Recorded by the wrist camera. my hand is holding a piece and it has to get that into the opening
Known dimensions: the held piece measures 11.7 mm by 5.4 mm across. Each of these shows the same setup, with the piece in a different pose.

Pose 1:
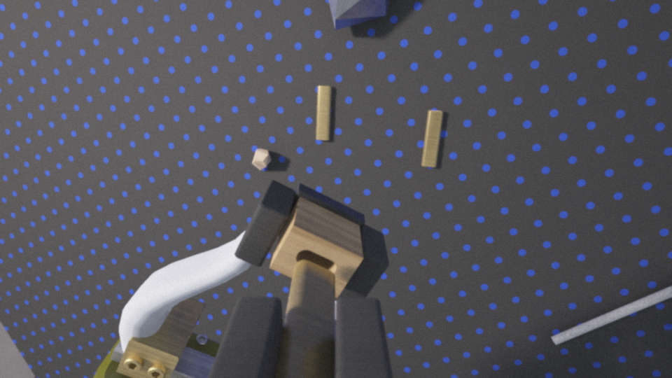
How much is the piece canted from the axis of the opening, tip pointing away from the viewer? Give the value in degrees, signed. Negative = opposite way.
0
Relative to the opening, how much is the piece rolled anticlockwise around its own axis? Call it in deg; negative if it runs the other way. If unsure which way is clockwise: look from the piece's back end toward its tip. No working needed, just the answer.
0
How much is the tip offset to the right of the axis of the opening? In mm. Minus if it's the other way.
-0.1
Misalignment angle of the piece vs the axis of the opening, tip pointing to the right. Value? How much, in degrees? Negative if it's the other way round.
0
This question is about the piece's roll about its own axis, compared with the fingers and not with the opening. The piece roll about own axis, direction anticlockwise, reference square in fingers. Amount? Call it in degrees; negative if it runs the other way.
-28

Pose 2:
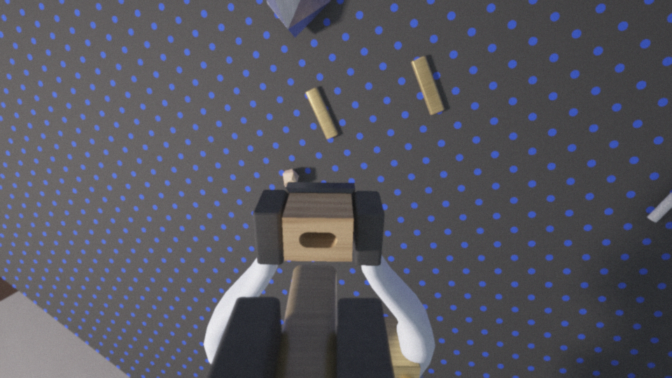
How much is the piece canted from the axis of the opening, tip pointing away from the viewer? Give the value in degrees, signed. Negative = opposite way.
0
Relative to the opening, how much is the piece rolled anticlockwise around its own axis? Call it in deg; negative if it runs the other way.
0
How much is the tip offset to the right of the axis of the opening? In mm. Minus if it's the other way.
0.0
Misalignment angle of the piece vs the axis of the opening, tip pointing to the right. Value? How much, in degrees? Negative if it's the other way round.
0
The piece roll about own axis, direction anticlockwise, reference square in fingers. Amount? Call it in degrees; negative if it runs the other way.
0

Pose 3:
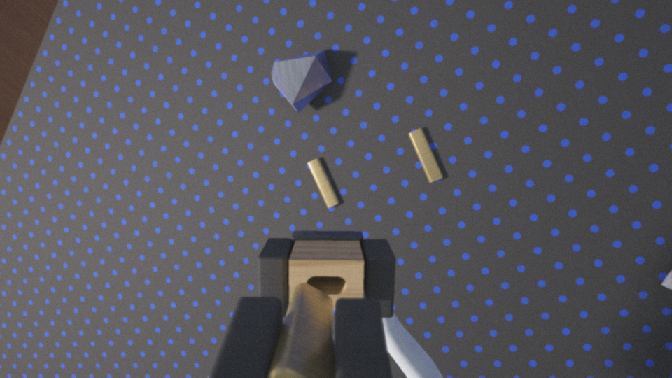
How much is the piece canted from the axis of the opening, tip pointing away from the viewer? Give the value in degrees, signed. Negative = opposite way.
6
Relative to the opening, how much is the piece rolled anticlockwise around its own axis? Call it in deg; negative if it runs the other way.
-29
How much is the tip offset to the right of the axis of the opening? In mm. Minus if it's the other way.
-3.4
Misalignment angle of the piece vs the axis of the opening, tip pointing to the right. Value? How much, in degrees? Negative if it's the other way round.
0
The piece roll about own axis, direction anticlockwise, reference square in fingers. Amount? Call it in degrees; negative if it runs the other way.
-29

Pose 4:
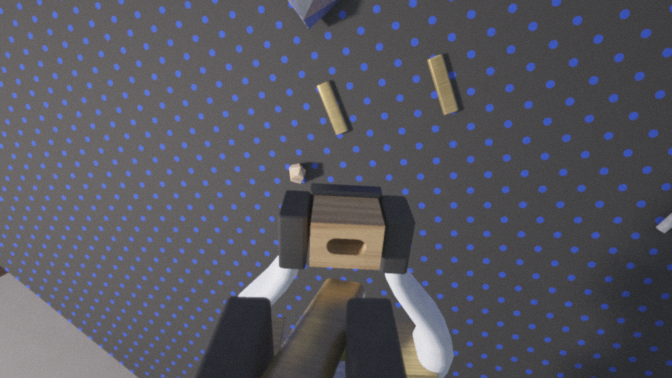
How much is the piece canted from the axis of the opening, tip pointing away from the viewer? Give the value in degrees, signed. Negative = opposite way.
14
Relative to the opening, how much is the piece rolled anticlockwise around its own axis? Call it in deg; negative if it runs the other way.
1
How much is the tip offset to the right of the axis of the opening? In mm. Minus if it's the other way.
-0.9
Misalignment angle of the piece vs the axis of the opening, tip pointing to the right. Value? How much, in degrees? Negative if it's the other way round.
14
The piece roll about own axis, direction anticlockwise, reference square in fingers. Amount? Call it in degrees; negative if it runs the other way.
-3

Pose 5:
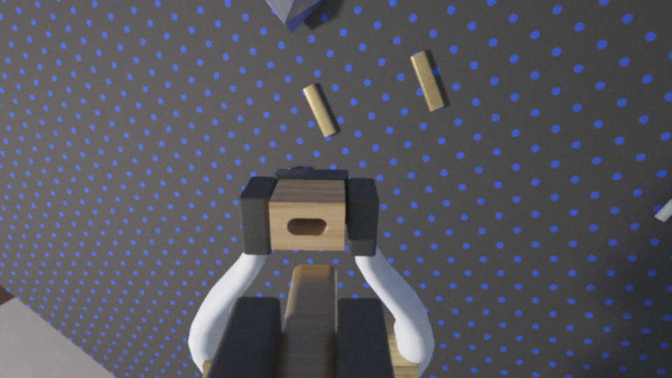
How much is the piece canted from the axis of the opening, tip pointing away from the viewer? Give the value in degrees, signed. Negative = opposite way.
-1
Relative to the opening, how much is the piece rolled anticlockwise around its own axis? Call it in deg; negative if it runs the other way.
0
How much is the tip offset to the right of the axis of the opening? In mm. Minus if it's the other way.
3.8
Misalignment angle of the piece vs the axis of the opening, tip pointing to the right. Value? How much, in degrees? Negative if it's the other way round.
0
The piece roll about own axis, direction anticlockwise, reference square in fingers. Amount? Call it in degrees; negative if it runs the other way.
0

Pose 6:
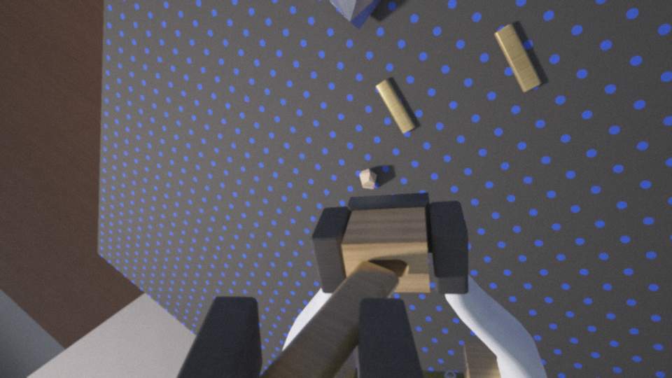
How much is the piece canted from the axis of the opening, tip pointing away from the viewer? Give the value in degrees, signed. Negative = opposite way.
-6
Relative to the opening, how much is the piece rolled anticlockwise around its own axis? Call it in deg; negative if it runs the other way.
-9
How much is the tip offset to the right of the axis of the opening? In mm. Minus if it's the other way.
-1.5
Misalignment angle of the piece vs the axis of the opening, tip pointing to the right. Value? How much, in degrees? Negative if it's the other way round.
22
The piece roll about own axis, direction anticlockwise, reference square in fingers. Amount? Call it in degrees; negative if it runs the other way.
2

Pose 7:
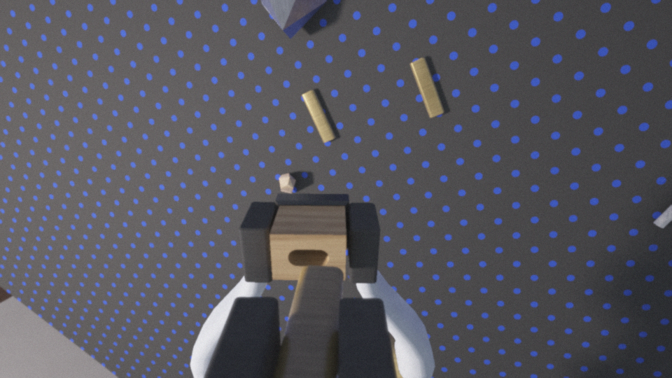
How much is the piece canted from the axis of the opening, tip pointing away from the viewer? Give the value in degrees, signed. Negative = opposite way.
1
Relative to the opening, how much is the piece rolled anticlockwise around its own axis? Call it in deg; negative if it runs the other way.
0
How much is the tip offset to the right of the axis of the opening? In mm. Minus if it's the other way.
4.2
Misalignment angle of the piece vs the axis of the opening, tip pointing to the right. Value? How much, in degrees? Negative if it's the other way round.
3
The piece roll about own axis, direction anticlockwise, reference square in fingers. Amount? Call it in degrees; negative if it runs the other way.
0

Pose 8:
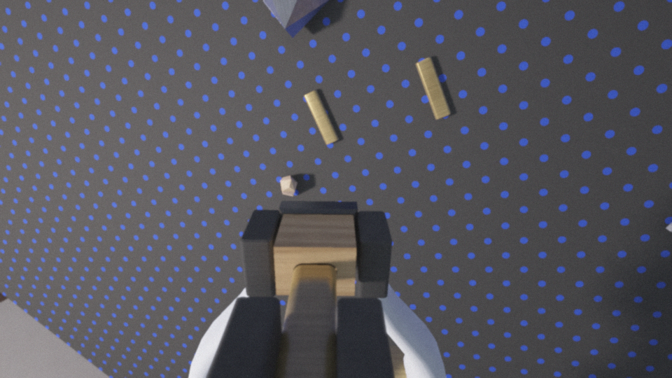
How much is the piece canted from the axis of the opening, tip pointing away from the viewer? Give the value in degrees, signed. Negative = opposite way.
0
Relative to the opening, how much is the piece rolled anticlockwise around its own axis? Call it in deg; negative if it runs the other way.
0
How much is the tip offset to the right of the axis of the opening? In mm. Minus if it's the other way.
0.0
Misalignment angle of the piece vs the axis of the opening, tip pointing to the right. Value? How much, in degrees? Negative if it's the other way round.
0
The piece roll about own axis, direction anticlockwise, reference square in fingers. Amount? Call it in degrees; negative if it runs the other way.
0
